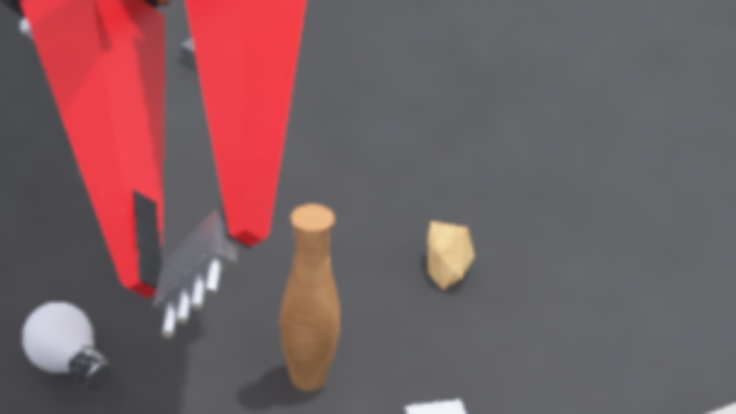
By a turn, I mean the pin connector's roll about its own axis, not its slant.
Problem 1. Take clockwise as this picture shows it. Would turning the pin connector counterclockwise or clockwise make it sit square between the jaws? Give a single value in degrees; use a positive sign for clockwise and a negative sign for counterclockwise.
+18
